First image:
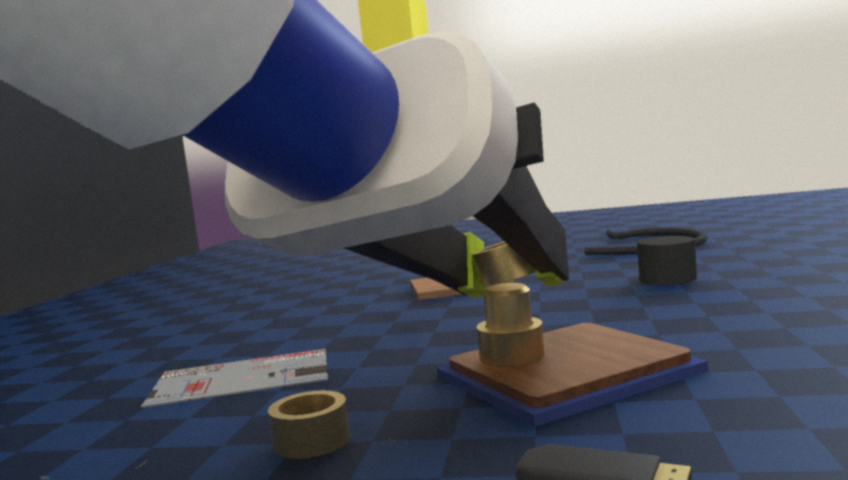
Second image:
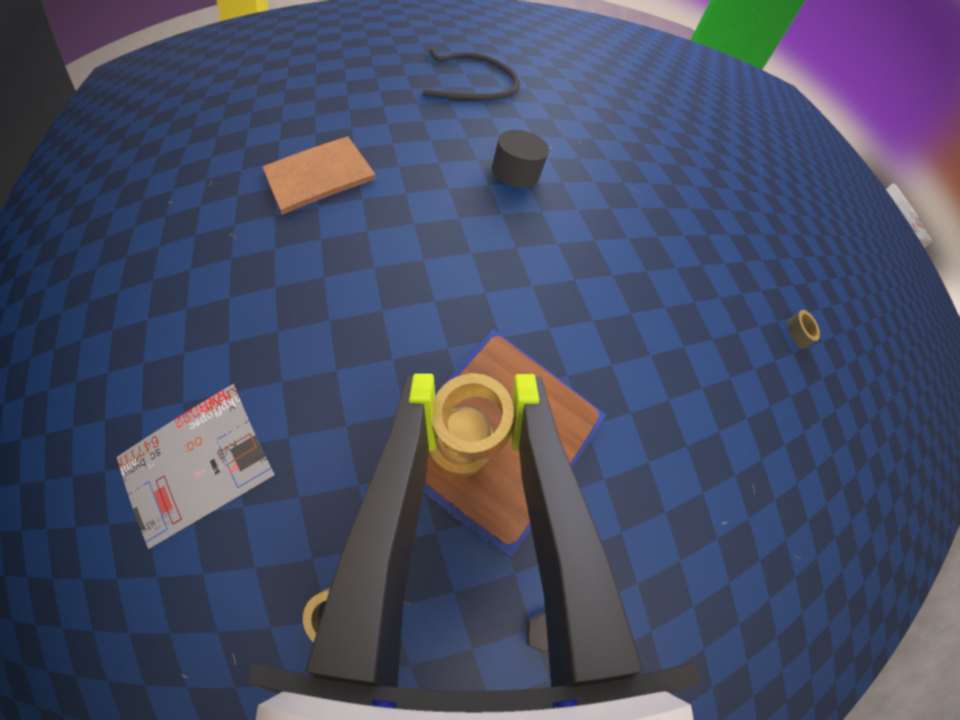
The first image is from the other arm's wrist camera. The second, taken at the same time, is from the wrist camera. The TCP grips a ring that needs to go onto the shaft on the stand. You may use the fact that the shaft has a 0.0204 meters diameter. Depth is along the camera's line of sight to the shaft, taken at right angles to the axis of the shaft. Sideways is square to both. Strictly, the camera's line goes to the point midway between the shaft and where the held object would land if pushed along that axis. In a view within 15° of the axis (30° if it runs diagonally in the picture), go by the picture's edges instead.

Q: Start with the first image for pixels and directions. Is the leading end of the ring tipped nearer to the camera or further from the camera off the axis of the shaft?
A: nearer
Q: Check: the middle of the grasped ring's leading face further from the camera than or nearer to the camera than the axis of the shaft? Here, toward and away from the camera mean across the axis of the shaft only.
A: further
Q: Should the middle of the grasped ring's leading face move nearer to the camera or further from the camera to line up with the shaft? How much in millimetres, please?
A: nearer, 1 mm
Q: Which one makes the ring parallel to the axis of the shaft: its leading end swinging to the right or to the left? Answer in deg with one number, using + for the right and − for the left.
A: -13
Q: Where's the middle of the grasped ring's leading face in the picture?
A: x=512, y=276
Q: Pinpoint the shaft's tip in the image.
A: x=505, y=287
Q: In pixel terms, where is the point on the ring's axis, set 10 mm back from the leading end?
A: x=506, y=254
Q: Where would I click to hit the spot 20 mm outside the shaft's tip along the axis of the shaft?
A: x=501, y=242
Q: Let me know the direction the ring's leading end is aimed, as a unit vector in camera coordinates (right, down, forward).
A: [0.31, 0.95, 0.02]
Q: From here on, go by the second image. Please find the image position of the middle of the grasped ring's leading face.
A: x=475, y=423
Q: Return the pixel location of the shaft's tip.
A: x=466, y=430
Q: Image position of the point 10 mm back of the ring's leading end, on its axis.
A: x=473, y=415
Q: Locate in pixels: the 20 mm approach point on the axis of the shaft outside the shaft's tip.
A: x=473, y=416
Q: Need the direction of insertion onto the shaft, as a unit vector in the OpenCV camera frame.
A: [-0.16, 0.41, 0.90]
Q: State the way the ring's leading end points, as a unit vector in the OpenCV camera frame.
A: [0.07, 0.41, 0.91]
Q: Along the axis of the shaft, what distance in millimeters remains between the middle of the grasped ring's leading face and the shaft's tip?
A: 4 mm
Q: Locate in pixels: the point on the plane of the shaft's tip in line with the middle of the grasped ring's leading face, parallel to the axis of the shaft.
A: x=474, y=425
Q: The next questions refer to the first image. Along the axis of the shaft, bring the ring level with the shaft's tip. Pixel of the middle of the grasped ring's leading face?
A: x=513, y=286
